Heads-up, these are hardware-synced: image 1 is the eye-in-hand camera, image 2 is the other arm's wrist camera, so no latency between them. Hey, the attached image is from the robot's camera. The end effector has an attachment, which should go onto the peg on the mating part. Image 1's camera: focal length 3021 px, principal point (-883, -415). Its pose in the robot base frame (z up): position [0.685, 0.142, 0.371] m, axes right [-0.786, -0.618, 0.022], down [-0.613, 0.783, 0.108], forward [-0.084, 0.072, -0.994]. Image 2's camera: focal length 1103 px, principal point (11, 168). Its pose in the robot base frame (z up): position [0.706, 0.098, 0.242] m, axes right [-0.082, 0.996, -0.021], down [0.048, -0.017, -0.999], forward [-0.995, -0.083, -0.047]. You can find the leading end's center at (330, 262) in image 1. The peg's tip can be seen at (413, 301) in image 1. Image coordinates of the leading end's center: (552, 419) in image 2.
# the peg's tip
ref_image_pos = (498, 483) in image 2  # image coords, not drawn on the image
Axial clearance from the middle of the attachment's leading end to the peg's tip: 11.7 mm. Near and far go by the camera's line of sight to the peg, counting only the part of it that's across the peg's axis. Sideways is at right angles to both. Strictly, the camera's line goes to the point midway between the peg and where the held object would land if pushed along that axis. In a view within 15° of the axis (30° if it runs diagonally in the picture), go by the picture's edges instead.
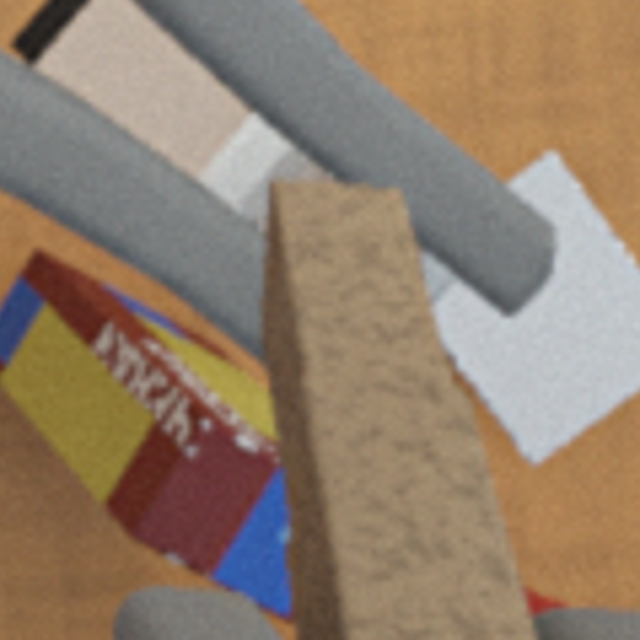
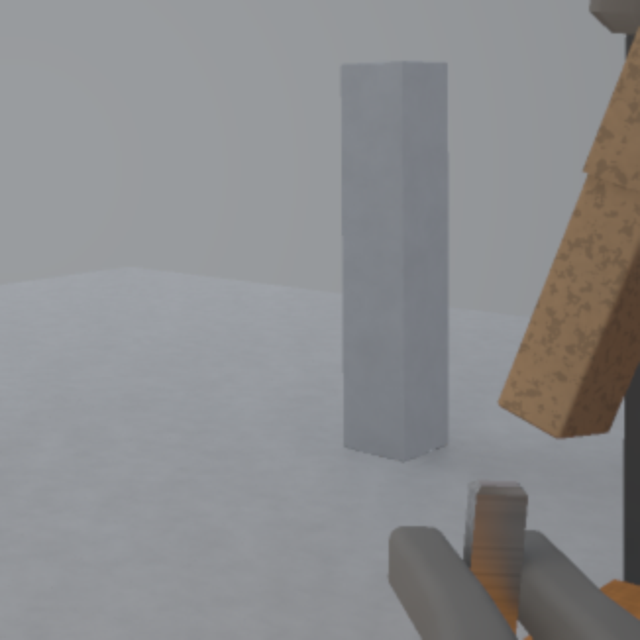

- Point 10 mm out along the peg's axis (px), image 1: (469, 348)
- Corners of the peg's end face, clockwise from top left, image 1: (427, 267), (445, 282), (399, 334), (381, 320)
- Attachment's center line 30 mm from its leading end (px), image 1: (389, 546)
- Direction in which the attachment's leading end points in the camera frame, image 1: [0.28, -0.23, 0.93]
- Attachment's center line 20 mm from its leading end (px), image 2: (629, 230)
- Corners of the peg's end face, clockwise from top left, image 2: (477, 480), (516, 481), (520, 487), (481, 485)
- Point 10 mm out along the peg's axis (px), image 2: (505, 397)
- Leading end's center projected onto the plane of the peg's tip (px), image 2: (542, 528)
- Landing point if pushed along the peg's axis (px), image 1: (273, 212)
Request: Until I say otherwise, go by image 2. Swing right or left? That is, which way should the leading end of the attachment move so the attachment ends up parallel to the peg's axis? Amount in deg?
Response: Right, 14.6 degrees
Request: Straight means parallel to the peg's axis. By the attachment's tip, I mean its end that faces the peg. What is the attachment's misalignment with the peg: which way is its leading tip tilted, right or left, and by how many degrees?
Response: Left, 14.6 degrees
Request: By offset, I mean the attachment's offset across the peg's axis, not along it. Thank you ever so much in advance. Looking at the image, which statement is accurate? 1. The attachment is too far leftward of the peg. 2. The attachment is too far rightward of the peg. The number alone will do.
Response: 2
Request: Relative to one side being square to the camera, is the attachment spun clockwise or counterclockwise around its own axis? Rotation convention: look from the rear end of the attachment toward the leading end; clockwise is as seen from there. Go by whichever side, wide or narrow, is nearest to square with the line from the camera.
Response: Clockwise
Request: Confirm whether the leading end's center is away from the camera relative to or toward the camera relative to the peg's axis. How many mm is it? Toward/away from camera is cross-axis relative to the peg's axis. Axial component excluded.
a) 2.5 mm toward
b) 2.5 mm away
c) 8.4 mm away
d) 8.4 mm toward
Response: d
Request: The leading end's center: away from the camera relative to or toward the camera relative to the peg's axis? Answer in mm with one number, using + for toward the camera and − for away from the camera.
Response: 8.4
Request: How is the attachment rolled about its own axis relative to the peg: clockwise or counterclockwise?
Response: Counterclockwise
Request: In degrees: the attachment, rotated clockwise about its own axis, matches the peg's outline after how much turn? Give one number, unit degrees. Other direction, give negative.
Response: 38.2
